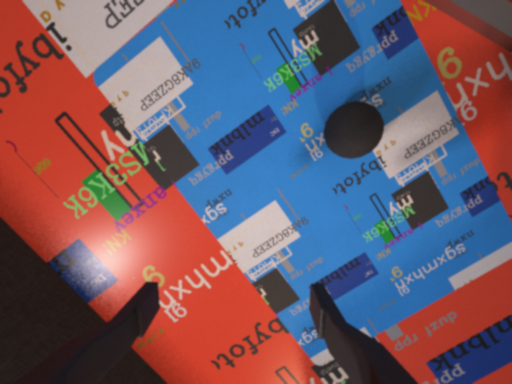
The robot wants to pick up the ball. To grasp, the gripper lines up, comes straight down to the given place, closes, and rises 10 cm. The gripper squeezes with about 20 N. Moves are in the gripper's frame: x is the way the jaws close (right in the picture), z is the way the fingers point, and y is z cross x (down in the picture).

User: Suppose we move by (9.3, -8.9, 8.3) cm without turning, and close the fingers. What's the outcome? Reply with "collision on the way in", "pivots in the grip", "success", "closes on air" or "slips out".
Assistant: success

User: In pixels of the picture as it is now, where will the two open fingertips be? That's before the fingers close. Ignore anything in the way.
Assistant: (302, 139) and (400, 141)

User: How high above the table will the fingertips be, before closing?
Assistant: 2.7 cm
